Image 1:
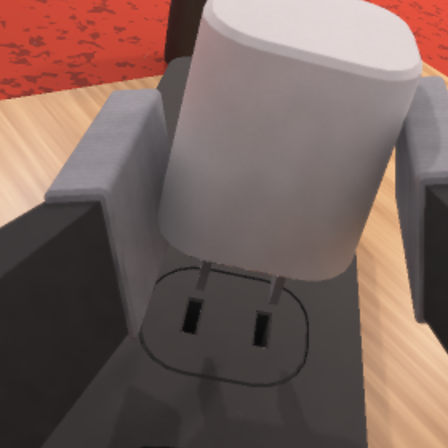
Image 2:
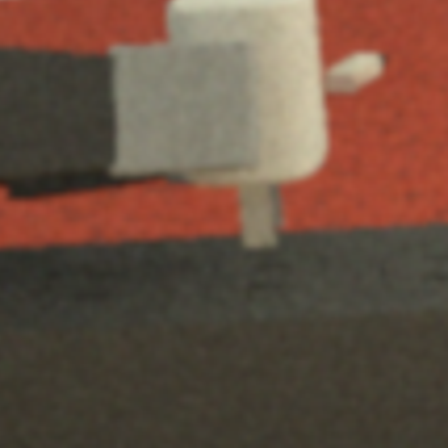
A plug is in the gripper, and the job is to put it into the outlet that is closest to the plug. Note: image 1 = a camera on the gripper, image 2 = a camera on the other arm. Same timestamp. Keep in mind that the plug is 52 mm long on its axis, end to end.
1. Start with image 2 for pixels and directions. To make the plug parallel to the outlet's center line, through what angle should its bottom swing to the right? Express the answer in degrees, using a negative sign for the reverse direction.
-0.2

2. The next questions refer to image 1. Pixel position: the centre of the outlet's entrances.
(227, 322)

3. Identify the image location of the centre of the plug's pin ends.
(238, 285)

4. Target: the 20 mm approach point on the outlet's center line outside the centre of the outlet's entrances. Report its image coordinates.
(253, 235)

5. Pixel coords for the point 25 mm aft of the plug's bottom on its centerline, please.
(273, 169)

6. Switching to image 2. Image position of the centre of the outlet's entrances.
(268, 276)

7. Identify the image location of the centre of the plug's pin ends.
(264, 236)

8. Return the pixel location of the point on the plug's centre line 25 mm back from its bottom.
(253, 122)

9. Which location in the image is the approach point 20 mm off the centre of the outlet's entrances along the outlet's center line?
(259, 185)

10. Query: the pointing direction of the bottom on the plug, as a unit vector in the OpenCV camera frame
[0.07, 0.98, 0.18]

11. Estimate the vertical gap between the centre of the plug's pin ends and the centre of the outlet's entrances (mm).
9

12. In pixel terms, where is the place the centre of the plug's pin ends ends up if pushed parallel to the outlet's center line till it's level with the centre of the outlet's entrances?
(268, 276)

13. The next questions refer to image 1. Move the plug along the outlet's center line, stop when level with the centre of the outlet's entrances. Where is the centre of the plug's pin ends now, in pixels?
(227, 321)
